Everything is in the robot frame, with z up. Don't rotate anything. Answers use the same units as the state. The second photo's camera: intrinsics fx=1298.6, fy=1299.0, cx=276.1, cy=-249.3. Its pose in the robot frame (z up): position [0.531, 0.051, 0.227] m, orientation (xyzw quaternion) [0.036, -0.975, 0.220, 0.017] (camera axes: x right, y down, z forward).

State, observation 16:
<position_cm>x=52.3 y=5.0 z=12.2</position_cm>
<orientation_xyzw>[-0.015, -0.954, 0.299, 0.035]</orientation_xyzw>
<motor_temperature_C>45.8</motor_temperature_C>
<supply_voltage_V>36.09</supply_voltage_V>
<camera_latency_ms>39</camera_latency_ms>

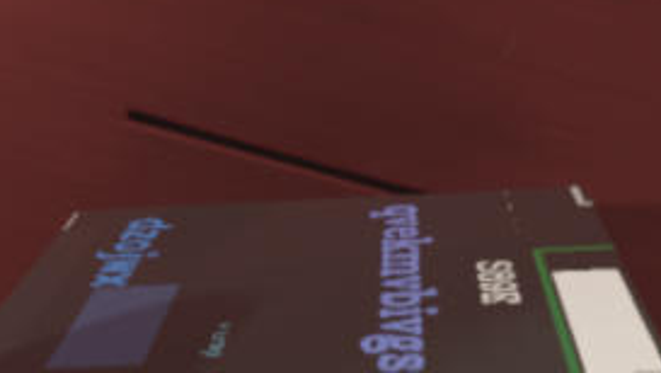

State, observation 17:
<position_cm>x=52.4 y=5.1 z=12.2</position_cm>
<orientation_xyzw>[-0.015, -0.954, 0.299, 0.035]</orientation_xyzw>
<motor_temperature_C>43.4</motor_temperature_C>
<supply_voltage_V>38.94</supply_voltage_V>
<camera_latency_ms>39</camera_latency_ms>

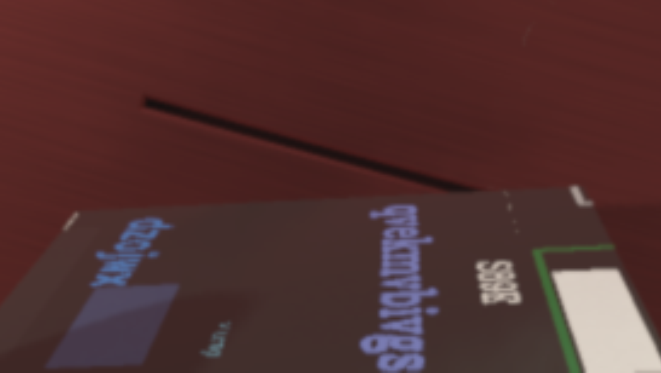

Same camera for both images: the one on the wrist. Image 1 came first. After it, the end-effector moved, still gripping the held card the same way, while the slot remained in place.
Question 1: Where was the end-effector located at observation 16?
x=52.3 y=5.0 z=12.2
